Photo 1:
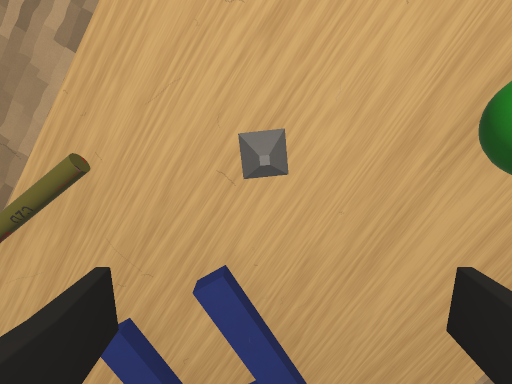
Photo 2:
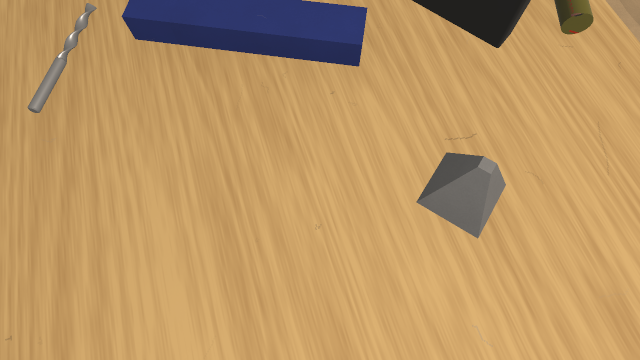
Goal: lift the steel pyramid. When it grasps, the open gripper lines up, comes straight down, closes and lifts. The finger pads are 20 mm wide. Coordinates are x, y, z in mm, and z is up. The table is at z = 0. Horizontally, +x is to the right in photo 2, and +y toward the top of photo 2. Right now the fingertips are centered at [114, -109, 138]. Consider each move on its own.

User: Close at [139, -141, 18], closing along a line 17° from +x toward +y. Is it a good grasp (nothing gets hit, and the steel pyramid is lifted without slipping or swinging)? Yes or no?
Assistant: No

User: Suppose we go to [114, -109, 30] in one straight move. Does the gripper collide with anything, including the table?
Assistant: No.

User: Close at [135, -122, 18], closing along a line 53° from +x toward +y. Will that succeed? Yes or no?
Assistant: Yes
